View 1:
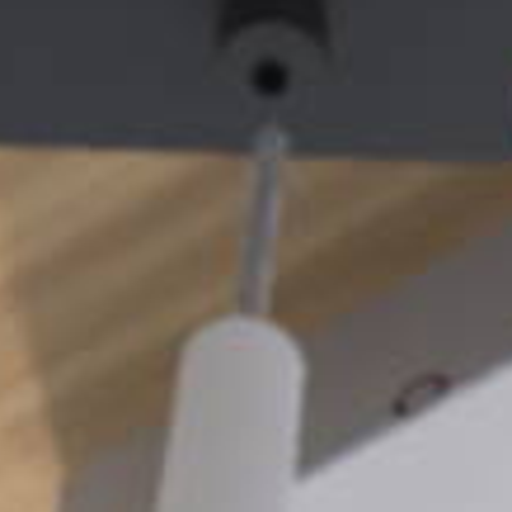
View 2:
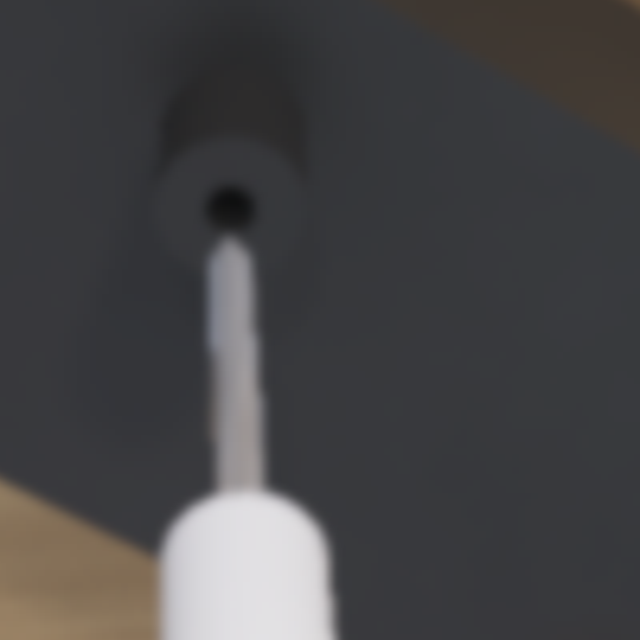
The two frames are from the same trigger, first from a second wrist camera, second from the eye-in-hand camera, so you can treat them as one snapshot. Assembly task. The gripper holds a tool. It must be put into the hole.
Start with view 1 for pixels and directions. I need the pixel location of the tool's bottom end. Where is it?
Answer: [273, 120]
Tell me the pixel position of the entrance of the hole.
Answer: [270, 78]
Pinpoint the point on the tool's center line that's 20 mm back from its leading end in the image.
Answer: [255, 263]
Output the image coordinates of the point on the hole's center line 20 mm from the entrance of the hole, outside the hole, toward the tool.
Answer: [263, 209]
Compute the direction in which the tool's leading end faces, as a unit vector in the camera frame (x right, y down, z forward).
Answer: [0.14, -0.67, 0.73]
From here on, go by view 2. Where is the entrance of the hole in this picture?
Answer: [230, 209]
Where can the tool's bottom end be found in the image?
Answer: [228, 239]
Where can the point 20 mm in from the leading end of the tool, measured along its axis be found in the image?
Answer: [237, 425]
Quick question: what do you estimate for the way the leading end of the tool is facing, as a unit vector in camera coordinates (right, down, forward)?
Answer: [0.02, -0.65, 0.76]
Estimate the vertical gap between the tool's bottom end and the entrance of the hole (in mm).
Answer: 5
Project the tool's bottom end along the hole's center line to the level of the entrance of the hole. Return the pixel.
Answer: [230, 195]
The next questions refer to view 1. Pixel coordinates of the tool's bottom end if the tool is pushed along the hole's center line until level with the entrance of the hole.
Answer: [275, 87]
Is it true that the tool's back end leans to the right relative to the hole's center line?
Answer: no
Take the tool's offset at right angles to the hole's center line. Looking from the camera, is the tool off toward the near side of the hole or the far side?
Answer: Far side
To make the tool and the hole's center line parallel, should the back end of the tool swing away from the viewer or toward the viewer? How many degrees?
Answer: 1.0° toward
